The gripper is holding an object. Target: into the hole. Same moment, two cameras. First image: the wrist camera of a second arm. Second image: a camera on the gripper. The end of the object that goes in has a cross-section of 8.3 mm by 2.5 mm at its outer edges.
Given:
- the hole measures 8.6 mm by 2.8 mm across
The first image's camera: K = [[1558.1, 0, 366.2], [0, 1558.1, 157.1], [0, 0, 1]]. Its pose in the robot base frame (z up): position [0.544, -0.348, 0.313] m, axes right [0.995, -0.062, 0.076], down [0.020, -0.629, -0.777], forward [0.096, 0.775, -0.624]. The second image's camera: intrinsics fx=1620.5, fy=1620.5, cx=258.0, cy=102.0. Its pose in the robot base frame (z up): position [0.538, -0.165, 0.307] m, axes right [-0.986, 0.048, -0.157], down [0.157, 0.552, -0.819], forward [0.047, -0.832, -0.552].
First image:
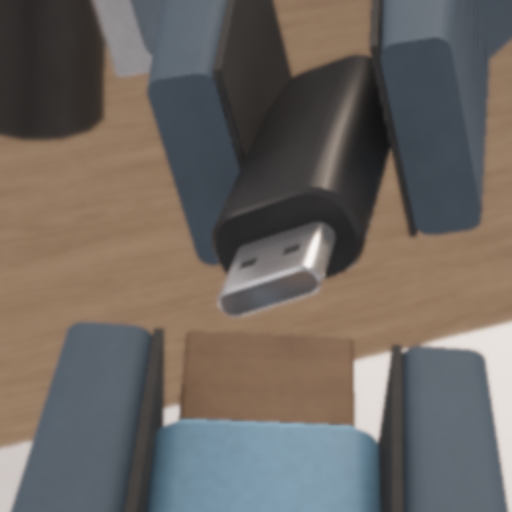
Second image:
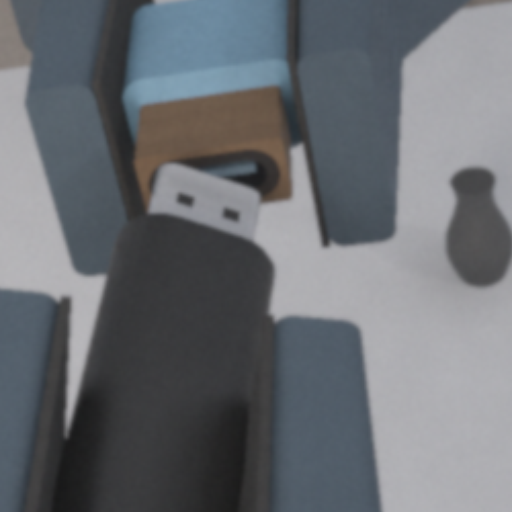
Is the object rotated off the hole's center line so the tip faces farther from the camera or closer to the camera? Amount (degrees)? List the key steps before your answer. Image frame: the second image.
If it were straight, the object would be seen about 35° from end-on
It's seen about 50° from end-on
Its tail end leans 50 - 35 = 15° farther from the camera, so its tip points closer to the camera
Answer: Closer, 15 degrees
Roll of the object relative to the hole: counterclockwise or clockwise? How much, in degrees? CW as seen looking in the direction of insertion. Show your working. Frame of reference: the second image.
Across its tip, its midline runs from (159, 167) to (259, 200)
Matched to the hole, that would run from (158, 184) to (261, 182)
So it's rolled about 30° clockwise
Answer: Clockwise, 30 degrees
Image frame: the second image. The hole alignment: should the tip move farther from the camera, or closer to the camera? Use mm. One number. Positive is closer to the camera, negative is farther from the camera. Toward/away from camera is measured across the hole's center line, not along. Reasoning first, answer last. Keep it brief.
The second image: tip at (209, 183), hole at (214, 179)
The first image: tip at (268, 293), hole at (268, 363)
Let g be the gap along the axis, d the offset away from the second image's camera, and s the offset to the right in the second image
s ≈ -0.3 mm
In the second image it looks 0.3 mm out along the axis: 0.58 g + 0.82 d = 0.3
In the first image it looks 5.1 mm out along the axis: 0.74 g - 0.66 d - 0.12 s = 5.1
Solving: g = 4.4 mm, d = -2.7 mm
Answer: -2.7
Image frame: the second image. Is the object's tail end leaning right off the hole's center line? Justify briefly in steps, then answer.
Tip at (209, 183)
20 mm back along its center line: (165, 403)
If it were straight, that would be at (204, 357)
The difference has a component of 38.3 px left
At about 14.83 px/mm, that's 38.3 / 14.83 = 2.6 mm
Its tail end leans asin(2.6 / 20) = 7° that way, so its tip points right
Answer: No
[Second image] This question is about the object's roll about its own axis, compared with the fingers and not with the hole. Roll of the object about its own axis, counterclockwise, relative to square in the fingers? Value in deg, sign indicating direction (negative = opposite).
-14
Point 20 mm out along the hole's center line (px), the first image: (274, 180)
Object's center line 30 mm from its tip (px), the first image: (332, 117)
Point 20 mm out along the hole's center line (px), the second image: (209, 344)
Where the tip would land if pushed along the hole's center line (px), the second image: (210, 151)
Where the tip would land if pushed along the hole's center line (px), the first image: (267, 337)
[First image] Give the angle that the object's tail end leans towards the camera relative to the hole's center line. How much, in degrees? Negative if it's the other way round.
-13
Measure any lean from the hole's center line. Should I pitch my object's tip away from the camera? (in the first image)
Yes.
